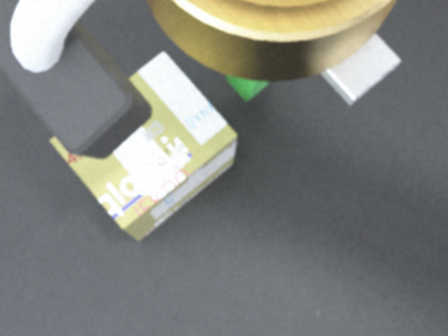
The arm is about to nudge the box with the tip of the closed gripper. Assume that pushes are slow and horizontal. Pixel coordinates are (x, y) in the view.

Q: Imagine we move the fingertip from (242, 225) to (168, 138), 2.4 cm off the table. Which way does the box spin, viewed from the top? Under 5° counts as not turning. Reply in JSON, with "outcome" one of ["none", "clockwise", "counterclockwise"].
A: {"outcome": "counterclockwise"}
